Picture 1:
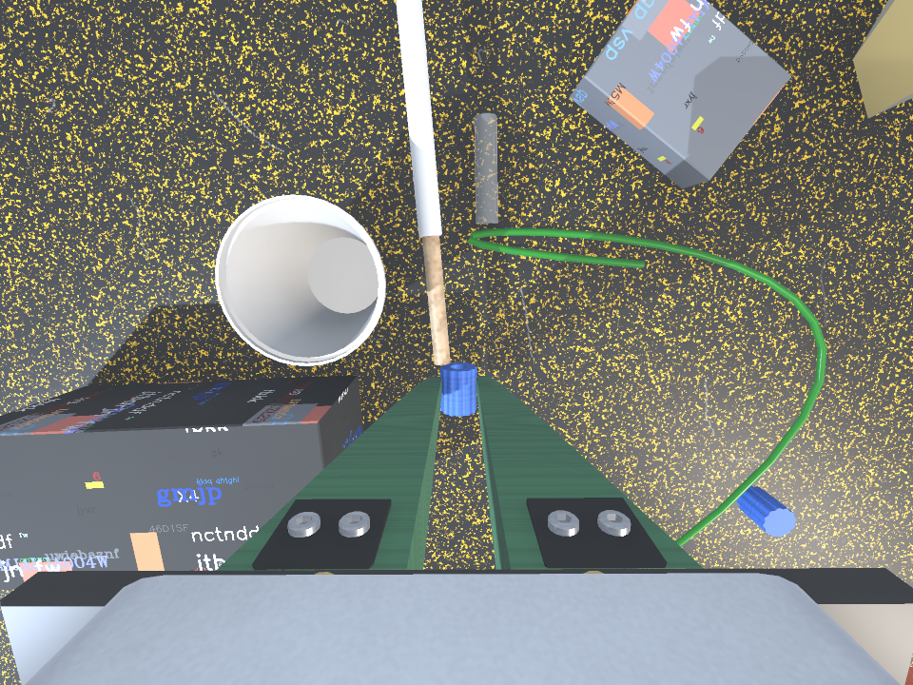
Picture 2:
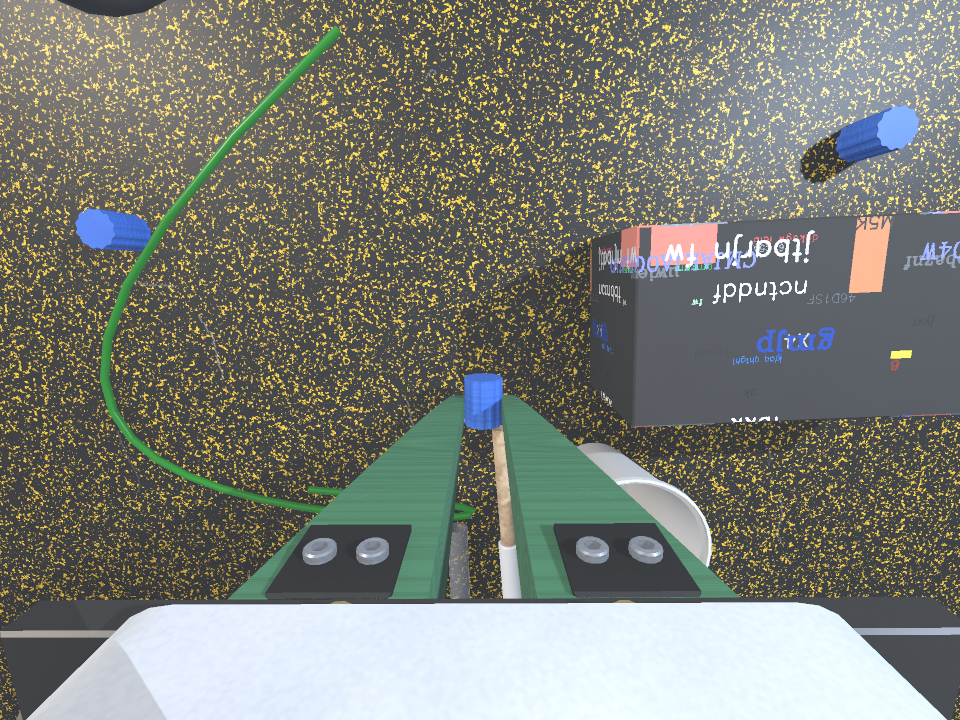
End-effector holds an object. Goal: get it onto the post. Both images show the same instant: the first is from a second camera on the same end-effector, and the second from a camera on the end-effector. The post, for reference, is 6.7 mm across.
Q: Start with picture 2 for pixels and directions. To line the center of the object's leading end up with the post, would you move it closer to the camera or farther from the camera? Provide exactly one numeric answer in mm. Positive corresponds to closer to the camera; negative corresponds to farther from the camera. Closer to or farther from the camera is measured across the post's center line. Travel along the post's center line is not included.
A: 0.8
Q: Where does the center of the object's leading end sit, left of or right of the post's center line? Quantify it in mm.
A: 6.5 mm left
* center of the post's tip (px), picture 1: [442, 363]
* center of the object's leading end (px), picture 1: [458, 366]
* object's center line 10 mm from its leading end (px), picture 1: [458, 389]
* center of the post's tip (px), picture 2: [500, 428]
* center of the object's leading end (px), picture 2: [483, 423]
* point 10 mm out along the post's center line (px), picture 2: [498, 404]
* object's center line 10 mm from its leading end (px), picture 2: [483, 399]
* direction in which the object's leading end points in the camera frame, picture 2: [0.00, 0.98, 0.19]
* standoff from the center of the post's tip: 2.3 mm
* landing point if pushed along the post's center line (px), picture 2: [483, 428]
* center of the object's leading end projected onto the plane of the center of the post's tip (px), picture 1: [458, 361]
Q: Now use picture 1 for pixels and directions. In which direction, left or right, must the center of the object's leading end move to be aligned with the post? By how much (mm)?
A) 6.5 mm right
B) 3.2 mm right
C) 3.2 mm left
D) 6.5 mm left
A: D
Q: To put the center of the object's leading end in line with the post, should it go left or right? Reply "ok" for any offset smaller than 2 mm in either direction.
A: left
